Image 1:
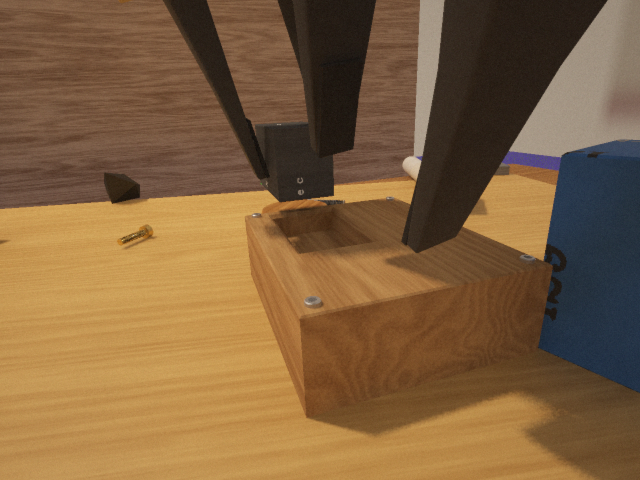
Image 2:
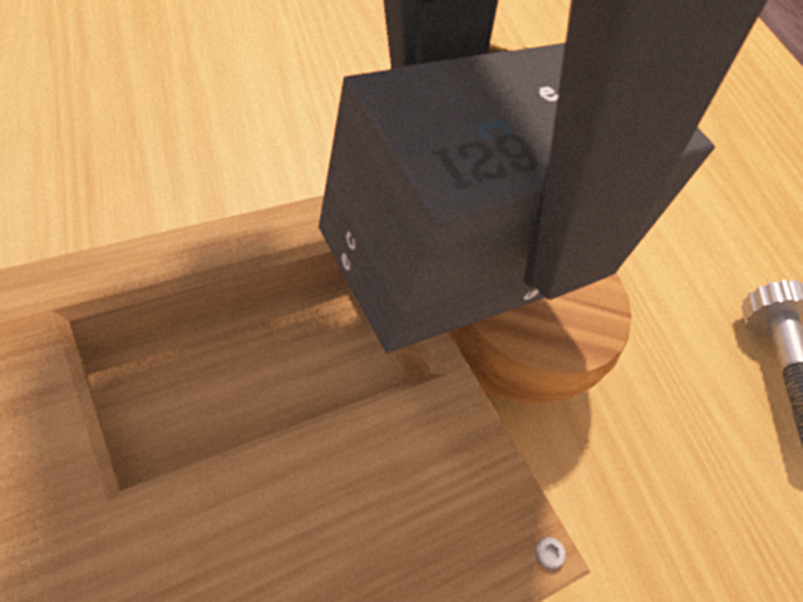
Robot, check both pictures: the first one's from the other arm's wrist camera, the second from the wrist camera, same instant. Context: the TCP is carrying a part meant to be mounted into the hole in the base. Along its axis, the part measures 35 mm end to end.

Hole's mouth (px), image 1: (318, 226)
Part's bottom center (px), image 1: (294, 189)
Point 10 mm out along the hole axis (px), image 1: (317, 205)
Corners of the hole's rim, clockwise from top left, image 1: (272, 215), (330, 208), (377, 239), (301, 251)
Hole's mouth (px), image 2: (257, 343)
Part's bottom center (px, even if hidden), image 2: (471, 252)
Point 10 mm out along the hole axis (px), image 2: (259, 313)
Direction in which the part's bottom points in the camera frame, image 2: [-0.21, 0.55, 0.81]
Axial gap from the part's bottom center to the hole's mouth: 9.3 mm
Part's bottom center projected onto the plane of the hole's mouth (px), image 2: (458, 279)
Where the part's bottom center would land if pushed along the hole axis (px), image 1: (295, 205)
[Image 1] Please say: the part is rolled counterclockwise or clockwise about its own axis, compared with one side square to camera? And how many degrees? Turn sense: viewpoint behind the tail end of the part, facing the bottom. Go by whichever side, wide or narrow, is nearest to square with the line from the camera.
Counterclockwise, 14 degrees
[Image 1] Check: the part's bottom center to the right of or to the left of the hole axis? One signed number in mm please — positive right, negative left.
-11.6
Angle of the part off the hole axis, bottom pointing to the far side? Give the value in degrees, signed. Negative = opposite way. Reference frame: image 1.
0
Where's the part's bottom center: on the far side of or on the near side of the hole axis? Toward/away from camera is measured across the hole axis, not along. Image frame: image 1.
Far side
